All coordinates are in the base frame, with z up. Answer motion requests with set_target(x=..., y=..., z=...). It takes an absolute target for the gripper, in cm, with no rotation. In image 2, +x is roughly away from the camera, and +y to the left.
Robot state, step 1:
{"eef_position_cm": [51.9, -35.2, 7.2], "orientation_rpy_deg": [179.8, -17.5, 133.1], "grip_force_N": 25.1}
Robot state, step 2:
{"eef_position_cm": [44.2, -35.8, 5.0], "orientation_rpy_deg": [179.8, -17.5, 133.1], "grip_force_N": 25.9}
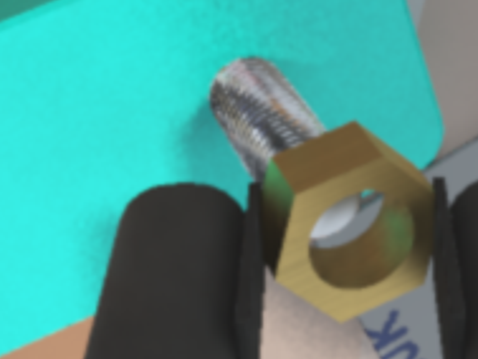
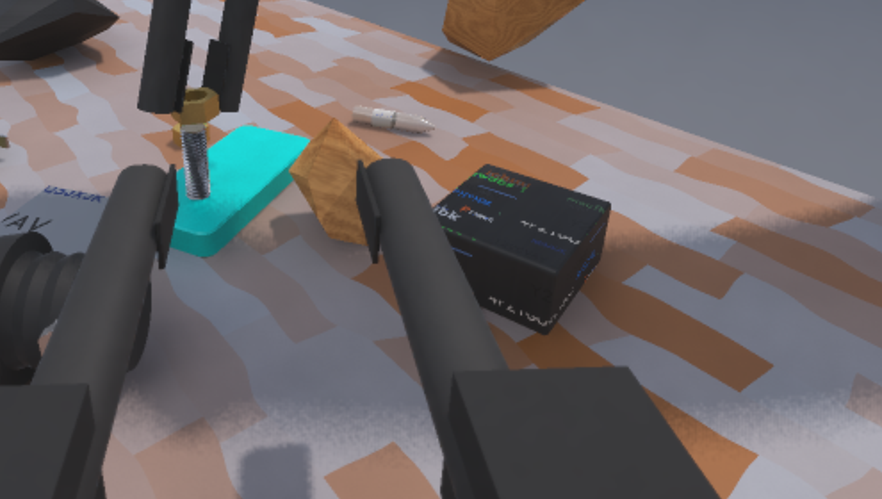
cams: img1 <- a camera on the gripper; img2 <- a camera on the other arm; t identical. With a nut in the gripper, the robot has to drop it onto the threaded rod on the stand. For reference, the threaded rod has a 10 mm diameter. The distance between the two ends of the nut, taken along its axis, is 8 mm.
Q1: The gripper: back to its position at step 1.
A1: set_target(x=51.9, y=-35.2, z=7.2)

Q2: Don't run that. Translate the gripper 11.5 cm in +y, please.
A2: set_target(x=44.2, y=-24.3, z=5.0)
